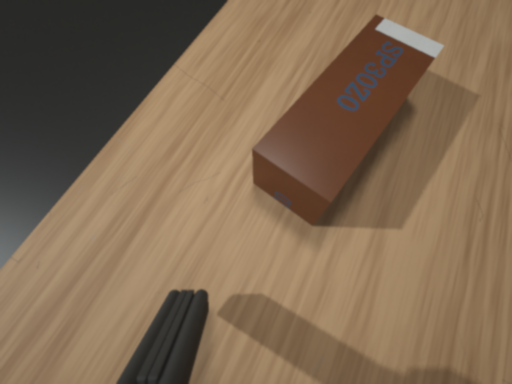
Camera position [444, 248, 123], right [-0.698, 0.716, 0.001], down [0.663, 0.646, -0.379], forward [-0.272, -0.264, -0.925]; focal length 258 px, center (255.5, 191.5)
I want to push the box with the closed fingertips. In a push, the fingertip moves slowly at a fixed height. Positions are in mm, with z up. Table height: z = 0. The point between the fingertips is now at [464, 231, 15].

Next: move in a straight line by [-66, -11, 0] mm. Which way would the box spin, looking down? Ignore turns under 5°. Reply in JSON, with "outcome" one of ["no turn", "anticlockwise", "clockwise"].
{"outcome": "no turn"}

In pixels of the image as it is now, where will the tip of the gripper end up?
[282, 174]

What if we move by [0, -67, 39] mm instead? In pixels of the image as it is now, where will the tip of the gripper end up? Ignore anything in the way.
[19, 141]

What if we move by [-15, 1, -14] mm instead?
[223, 277]
